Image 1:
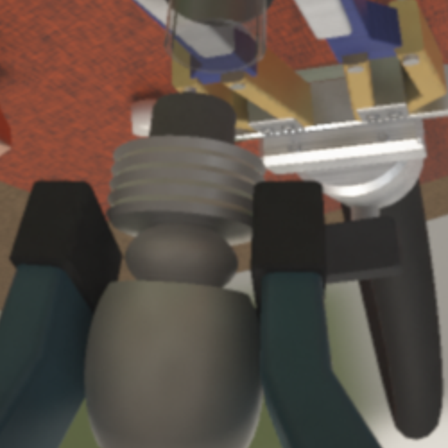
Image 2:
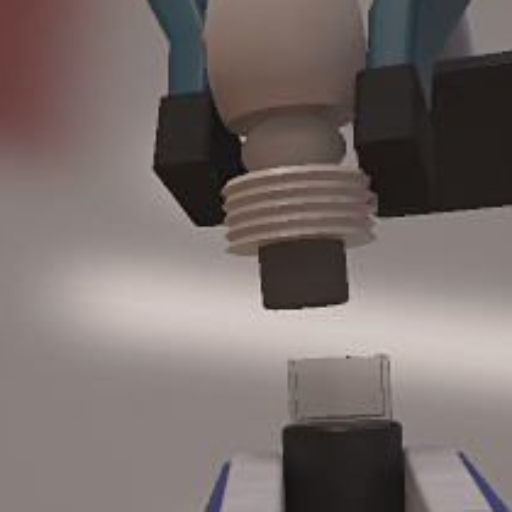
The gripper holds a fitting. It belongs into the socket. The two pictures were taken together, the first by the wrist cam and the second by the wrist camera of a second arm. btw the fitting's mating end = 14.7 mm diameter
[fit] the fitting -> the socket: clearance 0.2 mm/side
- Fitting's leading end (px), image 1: (194, 110)
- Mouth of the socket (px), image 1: (214, 49)
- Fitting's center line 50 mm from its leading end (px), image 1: (172, 409)
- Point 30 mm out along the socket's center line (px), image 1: (206, 220)
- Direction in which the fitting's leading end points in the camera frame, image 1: [0.03, -0.91, 0.42]
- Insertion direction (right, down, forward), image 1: [0.00, -0.91, 0.42]
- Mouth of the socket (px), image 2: (337, 357)
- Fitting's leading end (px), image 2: (306, 305)
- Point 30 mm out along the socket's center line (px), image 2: (329, 184)
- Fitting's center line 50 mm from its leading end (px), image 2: (282, 14)
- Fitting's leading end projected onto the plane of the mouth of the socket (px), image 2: (308, 358)
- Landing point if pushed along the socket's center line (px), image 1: (197, 65)
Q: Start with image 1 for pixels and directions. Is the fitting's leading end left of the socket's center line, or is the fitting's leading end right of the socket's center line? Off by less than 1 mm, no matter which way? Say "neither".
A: Left
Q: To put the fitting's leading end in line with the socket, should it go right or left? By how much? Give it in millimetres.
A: Right, 3 mm
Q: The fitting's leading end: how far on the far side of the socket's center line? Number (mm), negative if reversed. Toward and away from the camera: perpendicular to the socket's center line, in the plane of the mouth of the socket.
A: 6
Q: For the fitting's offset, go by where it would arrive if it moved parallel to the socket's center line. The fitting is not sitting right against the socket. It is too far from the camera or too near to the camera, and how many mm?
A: Too far from the camera, by 6 mm.
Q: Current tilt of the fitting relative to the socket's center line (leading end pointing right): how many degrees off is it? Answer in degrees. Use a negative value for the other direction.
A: 2
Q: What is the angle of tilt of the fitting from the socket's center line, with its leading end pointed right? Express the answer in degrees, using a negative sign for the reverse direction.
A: 2
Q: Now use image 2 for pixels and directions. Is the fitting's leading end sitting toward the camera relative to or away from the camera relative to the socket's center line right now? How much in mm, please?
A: Toward, 4 mm
